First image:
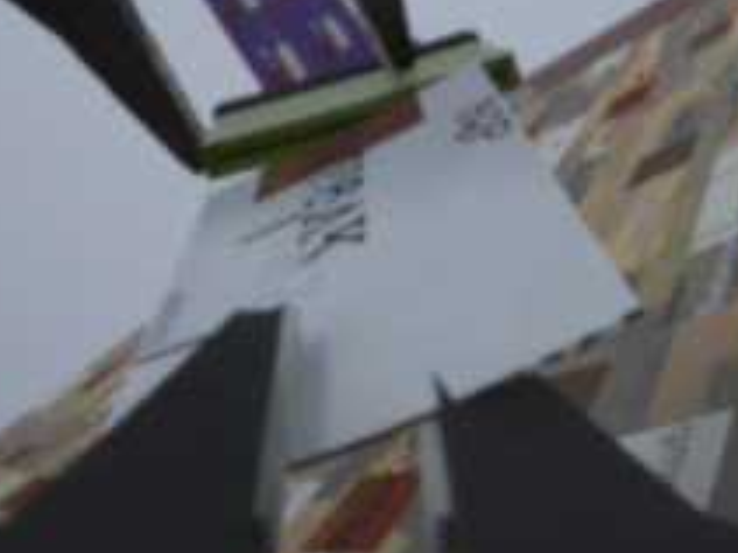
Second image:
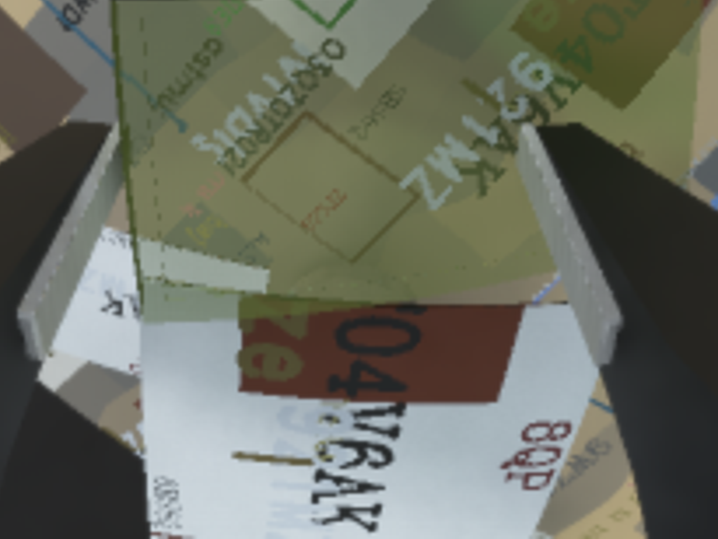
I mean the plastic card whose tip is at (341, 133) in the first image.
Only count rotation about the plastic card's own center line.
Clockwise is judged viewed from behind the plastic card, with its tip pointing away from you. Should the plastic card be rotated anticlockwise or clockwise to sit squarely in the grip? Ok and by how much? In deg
Clockwise, 27 deg
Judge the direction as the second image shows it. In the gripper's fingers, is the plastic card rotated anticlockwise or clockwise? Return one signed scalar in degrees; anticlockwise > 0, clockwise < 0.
-27
